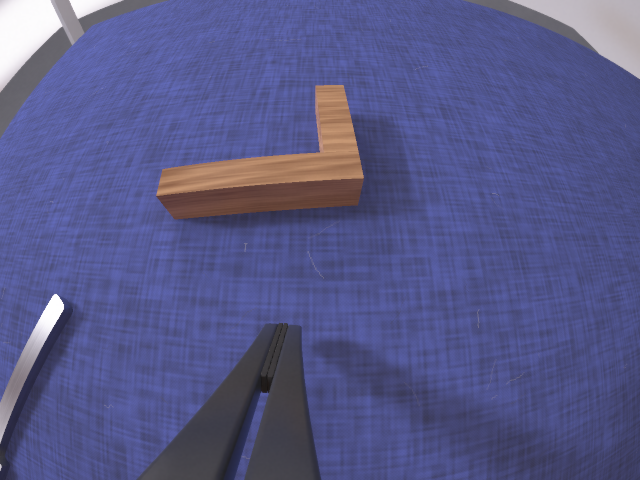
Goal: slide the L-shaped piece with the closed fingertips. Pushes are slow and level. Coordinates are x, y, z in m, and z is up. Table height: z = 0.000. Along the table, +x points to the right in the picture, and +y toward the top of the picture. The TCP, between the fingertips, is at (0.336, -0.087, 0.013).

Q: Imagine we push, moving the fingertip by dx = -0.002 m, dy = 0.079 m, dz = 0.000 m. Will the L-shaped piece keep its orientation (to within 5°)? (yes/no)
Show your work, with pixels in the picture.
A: The push goes from (283, 330) to (288, 167).
In the picture, it goes mostly up.
The center of mass is at (287, 163).
The push's line passes through the center of mass.
Pushing up, through the center of mass, slides it with almost no turn.
Answer: yes
